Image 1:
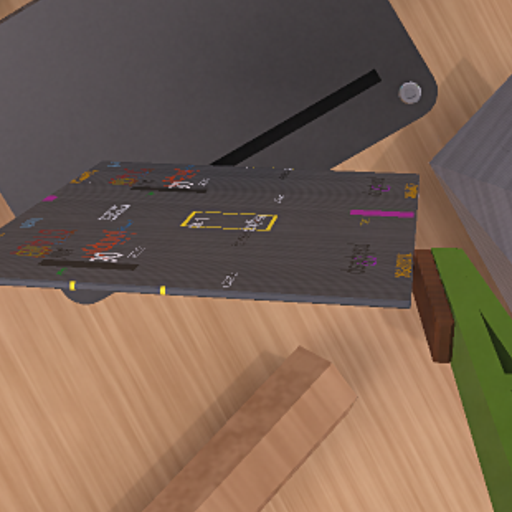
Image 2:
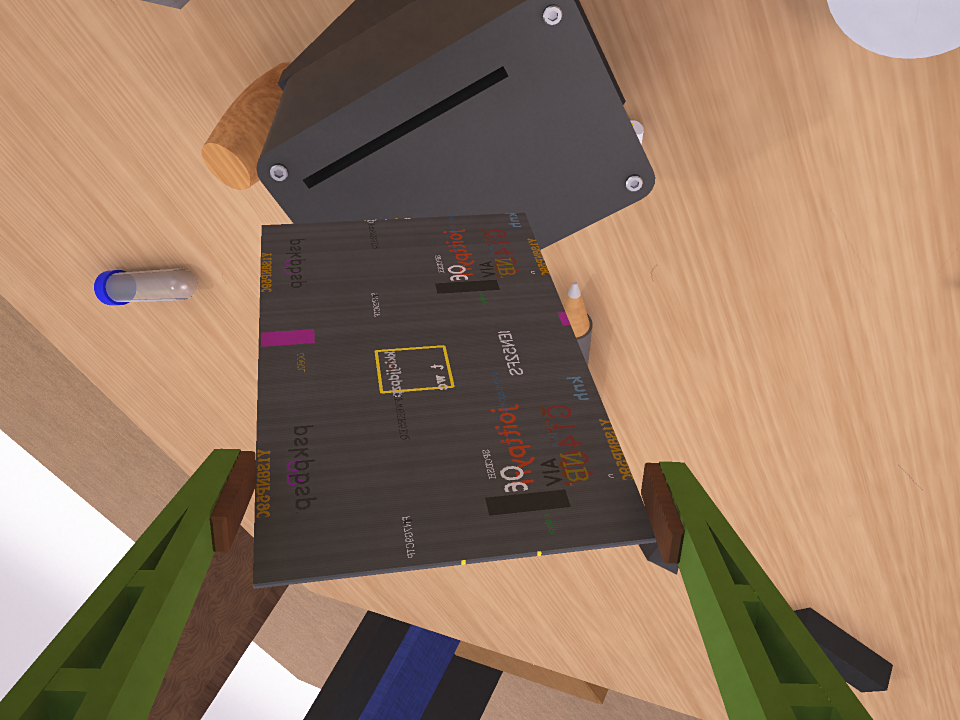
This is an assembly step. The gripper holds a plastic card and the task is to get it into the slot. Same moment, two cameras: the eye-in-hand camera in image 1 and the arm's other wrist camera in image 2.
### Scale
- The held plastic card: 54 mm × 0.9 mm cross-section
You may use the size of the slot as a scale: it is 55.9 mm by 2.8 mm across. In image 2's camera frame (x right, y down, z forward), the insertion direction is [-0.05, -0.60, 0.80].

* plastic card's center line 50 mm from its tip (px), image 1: (212, 227)
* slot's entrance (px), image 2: (402, 129)
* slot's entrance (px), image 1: (254, 146)
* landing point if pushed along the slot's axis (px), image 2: (400, 145)
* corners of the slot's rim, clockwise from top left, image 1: (129, 210), (374, 68), (382, 80), (136, 222)
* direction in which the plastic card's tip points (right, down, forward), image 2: [-0.17, -0.65, 0.74]
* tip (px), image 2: (396, 220)
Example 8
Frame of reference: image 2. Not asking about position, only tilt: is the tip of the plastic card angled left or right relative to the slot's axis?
left
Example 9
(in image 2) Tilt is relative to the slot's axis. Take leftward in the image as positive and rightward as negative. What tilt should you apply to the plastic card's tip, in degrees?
-7°
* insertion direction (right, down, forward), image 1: [0.06, -0.14, 0.99]
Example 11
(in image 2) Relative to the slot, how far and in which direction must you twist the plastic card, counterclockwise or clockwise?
Twist it 31° counterclockwise.
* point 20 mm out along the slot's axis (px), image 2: (400, 165)
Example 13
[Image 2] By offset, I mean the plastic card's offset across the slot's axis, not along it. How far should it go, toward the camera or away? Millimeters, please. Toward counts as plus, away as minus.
+4.0 mm
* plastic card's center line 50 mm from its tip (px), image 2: (427, 381)
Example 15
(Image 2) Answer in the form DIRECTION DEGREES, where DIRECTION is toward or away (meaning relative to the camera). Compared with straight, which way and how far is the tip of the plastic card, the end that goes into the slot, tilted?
toward 3
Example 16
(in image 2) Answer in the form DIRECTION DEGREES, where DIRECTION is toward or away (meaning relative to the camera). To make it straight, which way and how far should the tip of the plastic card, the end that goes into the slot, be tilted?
away 3
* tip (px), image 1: (257, 169)
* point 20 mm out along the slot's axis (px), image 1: (254, 169)
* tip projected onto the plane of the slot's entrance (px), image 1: (257, 126)
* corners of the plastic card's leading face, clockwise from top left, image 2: (268, 224), (518, 212), (517, 216), (269, 228)
